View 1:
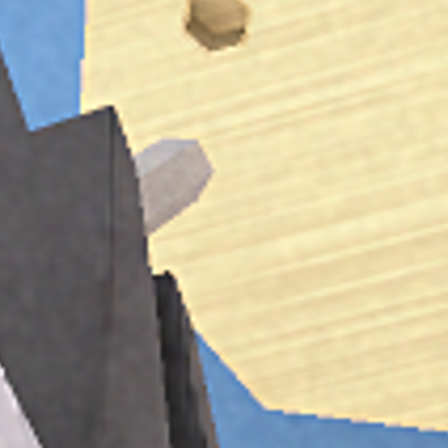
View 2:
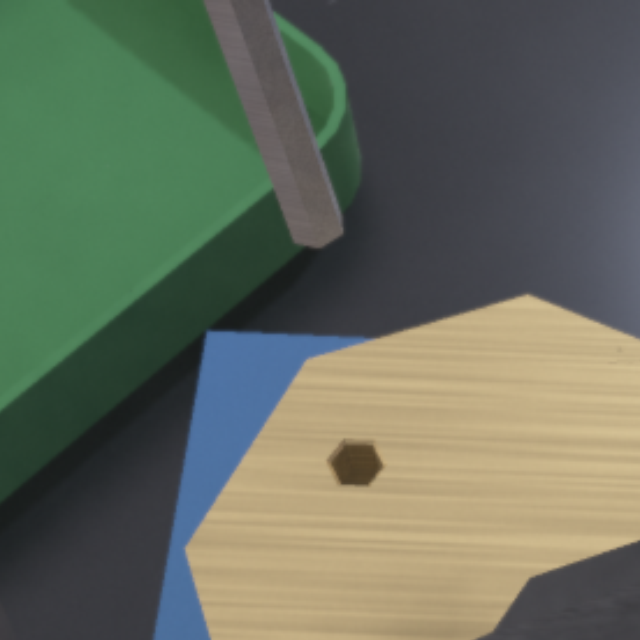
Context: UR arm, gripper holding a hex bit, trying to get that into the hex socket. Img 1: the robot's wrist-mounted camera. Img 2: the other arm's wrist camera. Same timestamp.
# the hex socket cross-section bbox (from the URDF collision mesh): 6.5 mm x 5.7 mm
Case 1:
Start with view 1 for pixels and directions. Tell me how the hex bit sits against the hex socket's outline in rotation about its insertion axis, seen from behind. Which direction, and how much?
Clockwise, 18 degrees

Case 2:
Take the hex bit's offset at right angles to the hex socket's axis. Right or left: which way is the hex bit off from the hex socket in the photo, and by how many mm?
Right, 2 mm

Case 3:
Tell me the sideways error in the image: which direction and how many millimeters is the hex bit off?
Right, 2 mm

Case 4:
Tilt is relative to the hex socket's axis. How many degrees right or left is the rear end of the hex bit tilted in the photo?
12° left.

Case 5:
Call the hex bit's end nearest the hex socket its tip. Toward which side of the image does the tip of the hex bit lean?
Right

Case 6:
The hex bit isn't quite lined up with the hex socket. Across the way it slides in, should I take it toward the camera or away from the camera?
away
